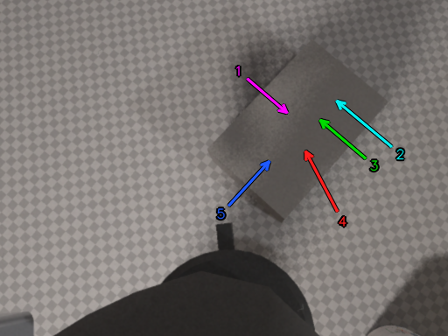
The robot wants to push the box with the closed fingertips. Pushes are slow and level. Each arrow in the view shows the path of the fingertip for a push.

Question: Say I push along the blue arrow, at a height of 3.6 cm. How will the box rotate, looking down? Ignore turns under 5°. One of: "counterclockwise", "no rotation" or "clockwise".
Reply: no rotation
